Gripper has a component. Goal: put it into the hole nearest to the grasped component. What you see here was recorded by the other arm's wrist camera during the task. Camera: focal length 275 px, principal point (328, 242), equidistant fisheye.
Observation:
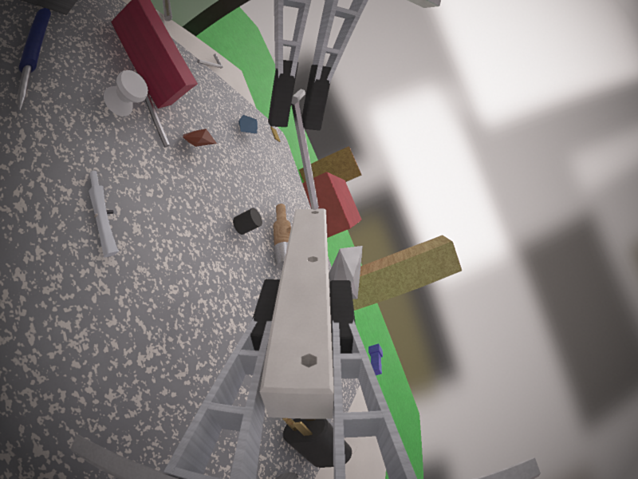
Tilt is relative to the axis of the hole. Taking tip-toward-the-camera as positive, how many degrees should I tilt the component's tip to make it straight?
11 degrees

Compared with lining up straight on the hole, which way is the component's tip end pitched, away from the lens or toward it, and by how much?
Away from the lens, 11°

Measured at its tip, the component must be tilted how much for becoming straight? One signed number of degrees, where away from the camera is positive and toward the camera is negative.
-11°

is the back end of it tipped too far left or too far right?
left

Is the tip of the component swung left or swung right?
It's swung right.

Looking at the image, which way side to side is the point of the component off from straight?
Right
